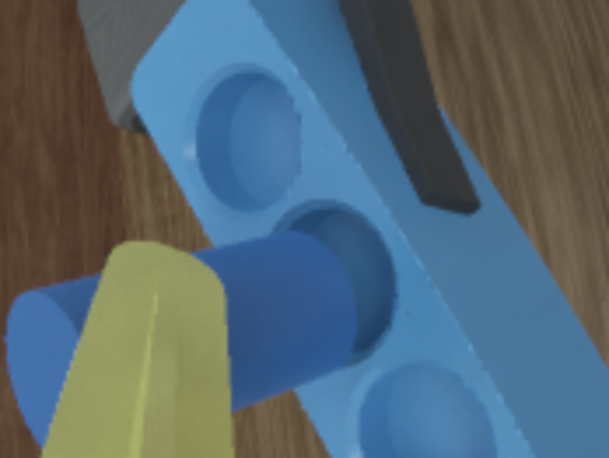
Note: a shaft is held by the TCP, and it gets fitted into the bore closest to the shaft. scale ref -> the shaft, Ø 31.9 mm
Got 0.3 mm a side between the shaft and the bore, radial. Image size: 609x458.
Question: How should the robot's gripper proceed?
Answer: Swing the shaft's tail end 3° up in the image and 7° closer to the camera, pivoting on its leading end. Move the shaft 3.2 mm up in the image and 4.8 mm closer to the camera. Then push it straight in.
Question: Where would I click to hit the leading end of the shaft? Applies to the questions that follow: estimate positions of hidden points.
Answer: (300, 305)
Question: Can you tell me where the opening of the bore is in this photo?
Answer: (325, 284)
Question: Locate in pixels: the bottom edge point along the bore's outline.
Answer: (341, 359)
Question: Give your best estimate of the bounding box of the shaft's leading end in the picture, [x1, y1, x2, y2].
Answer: [249, 231, 356, 377]
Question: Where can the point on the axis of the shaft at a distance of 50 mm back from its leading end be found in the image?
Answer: (101, 365)
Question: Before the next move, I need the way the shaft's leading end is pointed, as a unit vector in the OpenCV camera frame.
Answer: [0.74, -0.26, 0.62]
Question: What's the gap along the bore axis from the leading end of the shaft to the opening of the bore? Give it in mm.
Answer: 3.9 mm
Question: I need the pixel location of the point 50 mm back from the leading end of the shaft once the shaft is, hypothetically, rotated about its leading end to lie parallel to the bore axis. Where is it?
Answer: (117, 347)
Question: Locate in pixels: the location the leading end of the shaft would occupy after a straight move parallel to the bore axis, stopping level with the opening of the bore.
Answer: (311, 302)
